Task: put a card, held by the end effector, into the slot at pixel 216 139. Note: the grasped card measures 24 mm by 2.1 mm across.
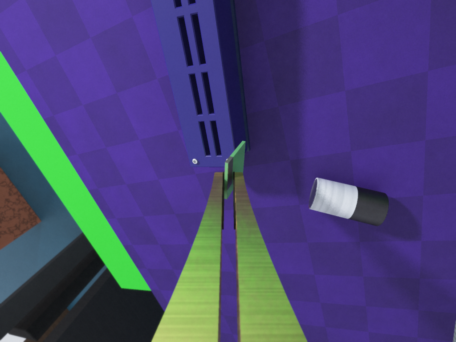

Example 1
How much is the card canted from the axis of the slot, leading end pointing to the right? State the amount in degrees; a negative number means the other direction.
4
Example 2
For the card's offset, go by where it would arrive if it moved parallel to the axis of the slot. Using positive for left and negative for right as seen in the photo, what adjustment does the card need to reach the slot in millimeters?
+21 mm
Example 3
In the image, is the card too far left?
No
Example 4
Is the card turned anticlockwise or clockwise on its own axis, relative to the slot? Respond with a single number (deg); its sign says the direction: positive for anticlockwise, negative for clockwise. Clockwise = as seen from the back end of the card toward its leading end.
-11
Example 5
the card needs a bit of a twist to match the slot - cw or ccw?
ccw
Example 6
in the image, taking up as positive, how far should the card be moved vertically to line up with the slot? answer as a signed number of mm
+8 mm
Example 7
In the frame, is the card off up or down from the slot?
down
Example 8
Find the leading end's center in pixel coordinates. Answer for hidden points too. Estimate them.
[242, 157]
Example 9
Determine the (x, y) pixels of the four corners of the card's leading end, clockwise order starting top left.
[242, 140], [245, 141], [243, 173], [240, 172]
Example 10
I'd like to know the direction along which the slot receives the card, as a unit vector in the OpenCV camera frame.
[0.28, -0.48, 0.83]
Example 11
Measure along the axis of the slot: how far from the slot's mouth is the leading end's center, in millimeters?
7 mm
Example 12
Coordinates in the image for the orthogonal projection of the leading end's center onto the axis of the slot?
[212, 143]
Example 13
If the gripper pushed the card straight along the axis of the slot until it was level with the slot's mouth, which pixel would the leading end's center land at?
[245, 153]
